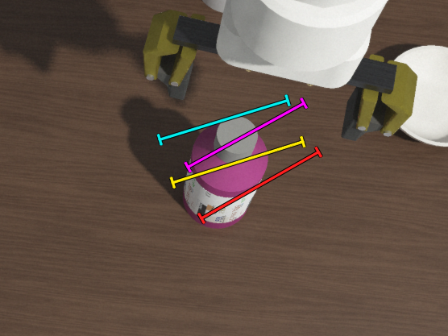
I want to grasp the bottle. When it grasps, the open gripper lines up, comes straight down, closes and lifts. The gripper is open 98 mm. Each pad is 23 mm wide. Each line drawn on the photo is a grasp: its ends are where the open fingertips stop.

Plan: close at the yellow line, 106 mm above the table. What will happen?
It's held firmly, and lifts cleanly.
